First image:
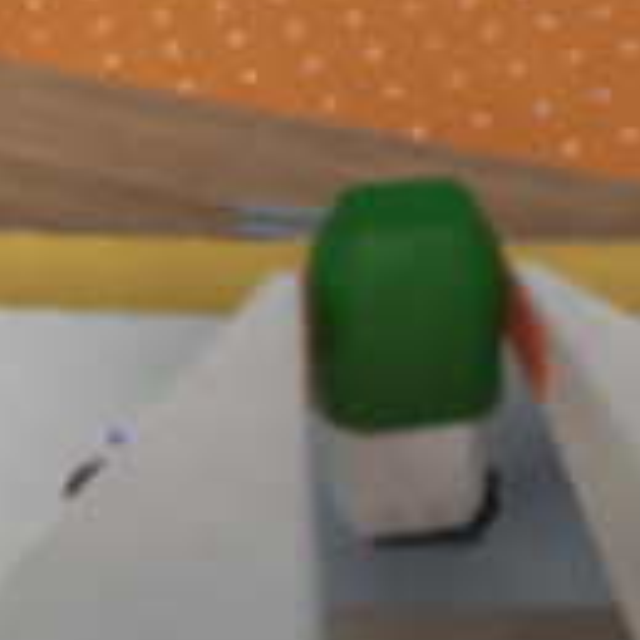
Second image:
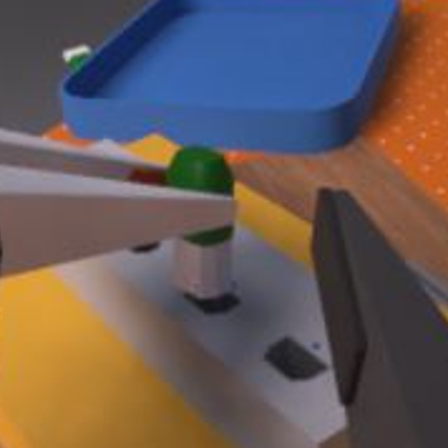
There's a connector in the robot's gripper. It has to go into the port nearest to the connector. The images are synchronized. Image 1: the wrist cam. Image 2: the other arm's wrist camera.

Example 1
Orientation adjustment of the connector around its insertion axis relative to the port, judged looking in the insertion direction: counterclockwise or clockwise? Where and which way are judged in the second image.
clockwise

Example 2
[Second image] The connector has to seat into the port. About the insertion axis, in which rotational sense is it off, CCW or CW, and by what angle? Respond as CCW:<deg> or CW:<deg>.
CCW:7.3

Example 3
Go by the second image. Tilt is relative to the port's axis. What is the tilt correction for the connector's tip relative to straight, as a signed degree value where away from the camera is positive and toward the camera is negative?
+8.1°

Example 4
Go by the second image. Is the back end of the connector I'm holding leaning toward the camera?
No.

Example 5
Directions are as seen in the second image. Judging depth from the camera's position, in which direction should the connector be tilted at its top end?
Toward the camera's position

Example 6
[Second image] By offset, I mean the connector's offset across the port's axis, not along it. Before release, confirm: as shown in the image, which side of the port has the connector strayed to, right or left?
Left

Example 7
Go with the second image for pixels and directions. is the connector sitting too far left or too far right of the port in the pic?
too far left

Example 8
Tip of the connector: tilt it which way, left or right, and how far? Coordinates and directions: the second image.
7.5° to the right

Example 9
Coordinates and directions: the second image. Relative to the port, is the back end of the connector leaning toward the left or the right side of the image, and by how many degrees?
Toward the right side, 7.5 degrees

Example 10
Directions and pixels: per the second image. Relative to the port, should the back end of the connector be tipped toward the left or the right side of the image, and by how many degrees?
Toward the left side, 7.5 degrees

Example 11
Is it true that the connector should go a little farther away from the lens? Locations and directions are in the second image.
No

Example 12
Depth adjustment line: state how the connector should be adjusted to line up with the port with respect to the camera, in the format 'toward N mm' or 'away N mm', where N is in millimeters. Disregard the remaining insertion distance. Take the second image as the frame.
toward 1 mm
